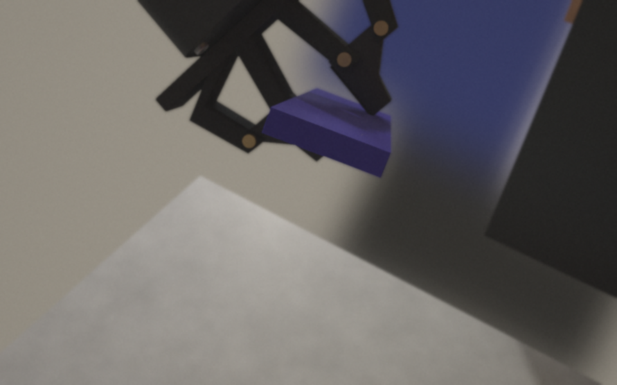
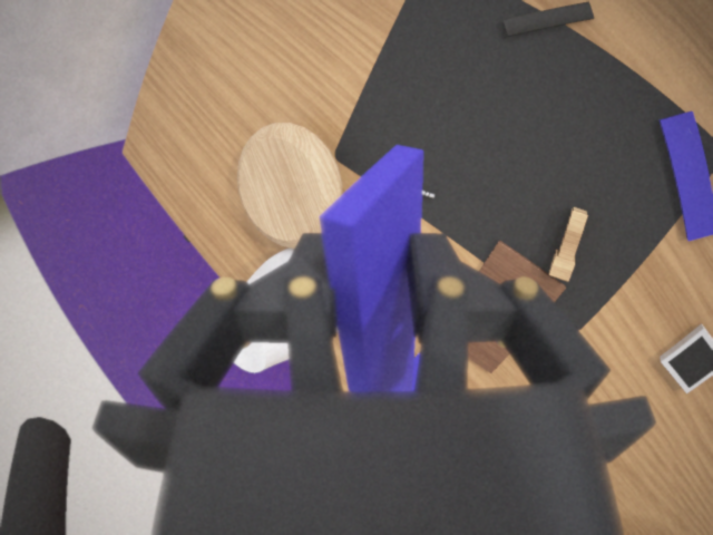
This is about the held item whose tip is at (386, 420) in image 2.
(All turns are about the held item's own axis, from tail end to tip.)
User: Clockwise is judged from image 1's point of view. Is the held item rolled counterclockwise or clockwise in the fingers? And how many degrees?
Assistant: counterclockwise, 29.7 degrees
